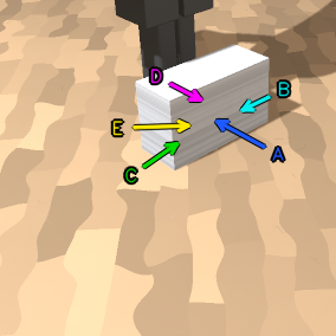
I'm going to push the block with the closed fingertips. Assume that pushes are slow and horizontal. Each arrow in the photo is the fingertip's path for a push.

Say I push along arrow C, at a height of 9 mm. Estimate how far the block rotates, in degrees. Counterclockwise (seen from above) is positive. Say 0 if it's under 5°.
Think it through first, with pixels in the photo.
The push goes from [144, 166] to [176, 143].
In the photo, it goes mostly right.
The center of mass is at [206, 102]. Projected to the push's height, it's at [206, 123].
The push's line passes through the center of mass.
Pushing right, through the center of mass, slides it with almost no turn.
Answer: 0
